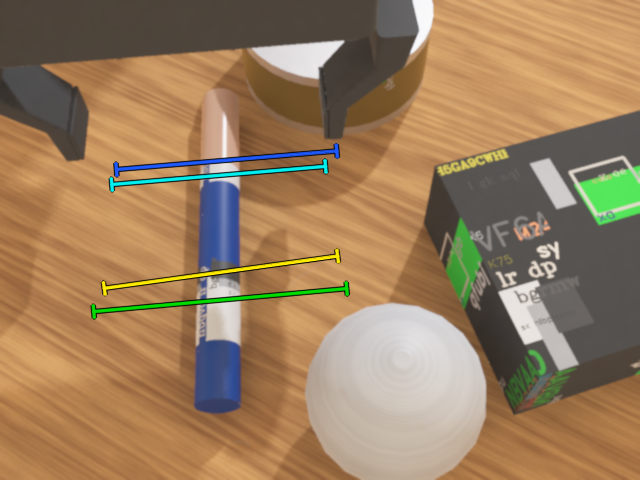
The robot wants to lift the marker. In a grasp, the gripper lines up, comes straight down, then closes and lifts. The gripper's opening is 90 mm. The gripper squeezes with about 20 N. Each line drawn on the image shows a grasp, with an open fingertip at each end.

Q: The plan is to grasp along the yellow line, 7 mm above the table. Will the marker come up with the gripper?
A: Yes.
